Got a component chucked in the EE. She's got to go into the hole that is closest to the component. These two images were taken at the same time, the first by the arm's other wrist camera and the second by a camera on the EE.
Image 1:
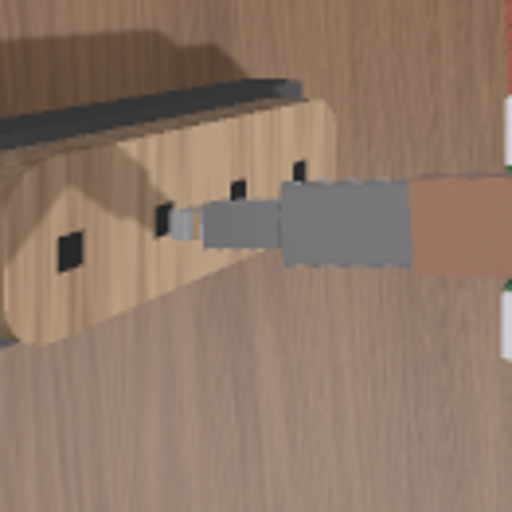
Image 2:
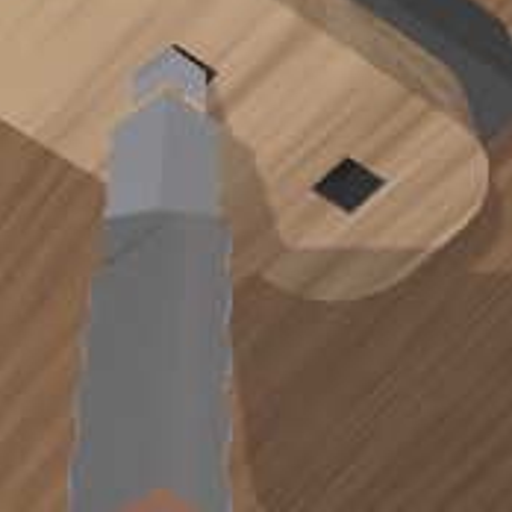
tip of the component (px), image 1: (179, 223)
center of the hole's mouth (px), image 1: (164, 219)
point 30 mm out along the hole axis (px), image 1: (362, 245)
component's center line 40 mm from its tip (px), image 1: (451, 222)
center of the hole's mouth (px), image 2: (179, 76)
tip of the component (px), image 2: (170, 71)
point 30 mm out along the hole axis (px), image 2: (197, 416)
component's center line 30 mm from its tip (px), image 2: (148, 445)
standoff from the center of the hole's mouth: 1 mm
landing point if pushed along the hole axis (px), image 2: (169, 60)
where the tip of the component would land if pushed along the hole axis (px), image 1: (171, 222)
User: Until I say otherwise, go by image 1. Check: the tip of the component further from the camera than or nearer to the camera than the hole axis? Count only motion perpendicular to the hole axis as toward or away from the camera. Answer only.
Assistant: further
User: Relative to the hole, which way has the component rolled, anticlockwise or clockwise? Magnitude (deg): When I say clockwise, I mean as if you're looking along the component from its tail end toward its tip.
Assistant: clockwise, 4°
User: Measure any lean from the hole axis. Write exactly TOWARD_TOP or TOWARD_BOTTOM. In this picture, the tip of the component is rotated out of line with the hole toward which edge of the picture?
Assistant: TOWARD_BOTTOM
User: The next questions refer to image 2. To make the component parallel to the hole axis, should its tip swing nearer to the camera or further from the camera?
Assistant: further
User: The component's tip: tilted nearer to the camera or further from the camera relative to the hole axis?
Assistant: nearer
